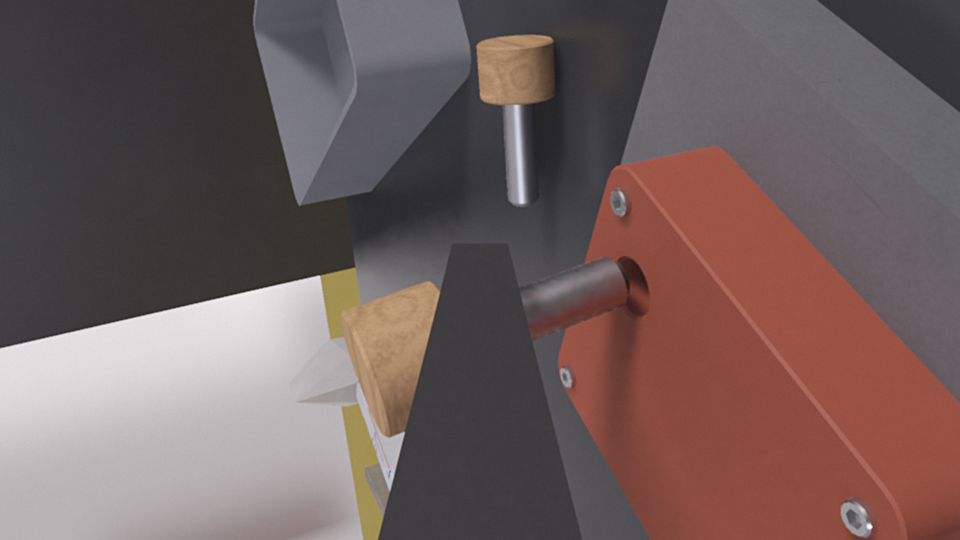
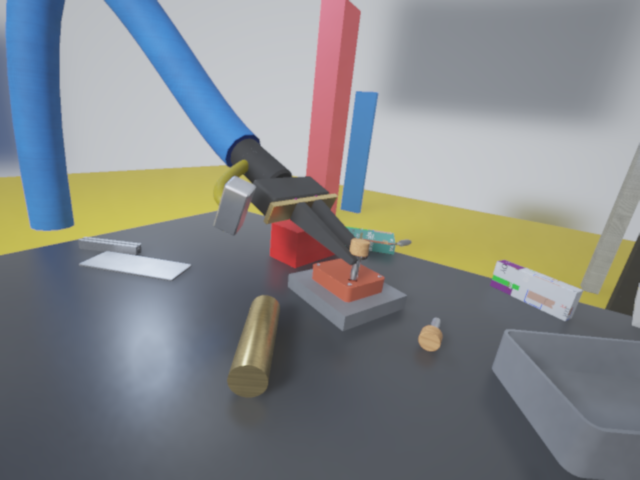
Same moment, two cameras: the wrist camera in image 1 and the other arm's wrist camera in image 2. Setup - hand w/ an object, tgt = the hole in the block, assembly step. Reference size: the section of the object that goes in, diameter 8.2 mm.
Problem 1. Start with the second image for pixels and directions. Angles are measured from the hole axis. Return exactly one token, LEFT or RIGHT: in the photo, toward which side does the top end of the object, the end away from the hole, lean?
RIGHT

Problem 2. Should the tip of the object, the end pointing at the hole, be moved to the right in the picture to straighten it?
Yes

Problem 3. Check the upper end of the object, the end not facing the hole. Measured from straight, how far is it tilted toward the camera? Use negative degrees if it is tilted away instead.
-5.9°

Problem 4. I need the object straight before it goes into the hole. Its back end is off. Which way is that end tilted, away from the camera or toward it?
Away from the camera.

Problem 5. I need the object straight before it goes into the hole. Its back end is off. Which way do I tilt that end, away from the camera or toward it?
Toward the camera.

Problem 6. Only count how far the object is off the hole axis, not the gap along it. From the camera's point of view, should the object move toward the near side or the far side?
Toward the far side.
